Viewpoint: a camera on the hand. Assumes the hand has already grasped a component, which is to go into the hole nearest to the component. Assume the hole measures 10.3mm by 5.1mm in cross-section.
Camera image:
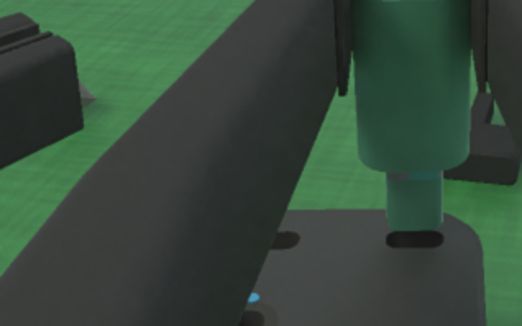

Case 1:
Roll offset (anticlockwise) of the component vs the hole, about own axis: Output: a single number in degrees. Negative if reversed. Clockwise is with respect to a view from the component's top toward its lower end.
3

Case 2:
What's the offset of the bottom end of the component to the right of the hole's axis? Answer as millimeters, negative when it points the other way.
0.1

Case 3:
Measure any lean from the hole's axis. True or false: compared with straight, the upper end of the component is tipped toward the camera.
True

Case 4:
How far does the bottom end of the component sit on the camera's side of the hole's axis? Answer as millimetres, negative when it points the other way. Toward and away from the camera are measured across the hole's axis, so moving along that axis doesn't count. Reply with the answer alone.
-2.5
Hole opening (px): (414, 239)
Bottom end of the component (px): (415, 222)
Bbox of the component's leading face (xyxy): [388, 213, 441, 231]
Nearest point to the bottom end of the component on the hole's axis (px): (414, 230)
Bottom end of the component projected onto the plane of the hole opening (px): (415, 230)
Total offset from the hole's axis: 2.5 mm
